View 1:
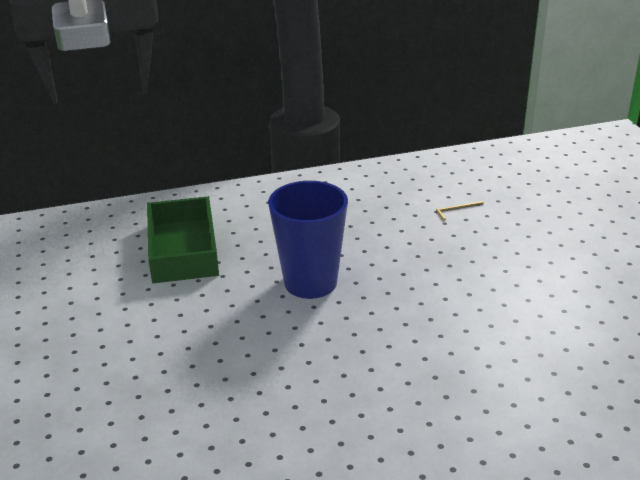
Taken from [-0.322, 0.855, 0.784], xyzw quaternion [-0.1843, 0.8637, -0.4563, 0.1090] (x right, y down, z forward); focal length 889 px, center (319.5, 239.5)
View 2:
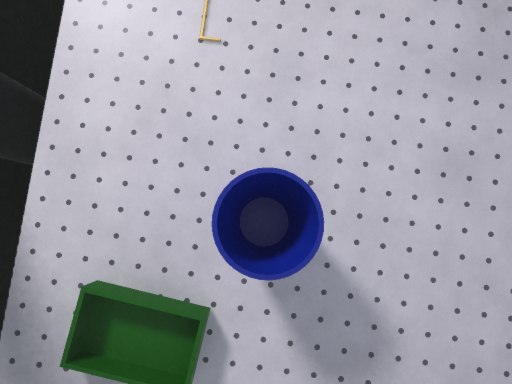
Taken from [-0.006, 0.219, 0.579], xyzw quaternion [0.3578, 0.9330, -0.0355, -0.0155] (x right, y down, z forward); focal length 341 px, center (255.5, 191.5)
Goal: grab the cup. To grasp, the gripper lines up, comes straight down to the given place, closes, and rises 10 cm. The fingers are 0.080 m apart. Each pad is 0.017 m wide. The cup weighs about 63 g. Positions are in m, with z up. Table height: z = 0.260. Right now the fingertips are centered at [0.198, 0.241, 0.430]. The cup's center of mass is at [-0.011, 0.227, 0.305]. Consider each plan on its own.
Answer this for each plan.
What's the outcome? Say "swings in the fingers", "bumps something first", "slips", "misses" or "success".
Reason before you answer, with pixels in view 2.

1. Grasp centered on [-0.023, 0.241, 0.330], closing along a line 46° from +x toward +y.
Open fingertips: [290, 282] and [293, 172]
Their height above the table: 0.070 m
Way in: clear.
The fingers overlap it by 0.025 m from their tips.
Width at the pads: 0.071 m
Once gripped, the pads press on it about 15° from head-on.
Weight: about 63 g
Center of mass: [265, 222], 0.020 m horizontally from the middle of where it's gripped
The pads can hold that.
Answer: success

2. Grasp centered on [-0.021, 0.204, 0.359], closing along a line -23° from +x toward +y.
Open fingertips: [198, 205] and [315, 166]
Their height above the table: 0.099 m
Way in: clear.
Between the pads: nothing. They close 0.004 m short of it.
Answer: misses

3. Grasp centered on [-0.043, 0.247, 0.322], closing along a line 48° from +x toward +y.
Open fingertips: [315, 161] and [316, 267]
Their height above the table: 0.062 m
Way in: clear.
The fingers overlap it by 0.032 m from their tips.
They meet a corner or a slope.
That's too steep for friction to hold.
Answer: slips
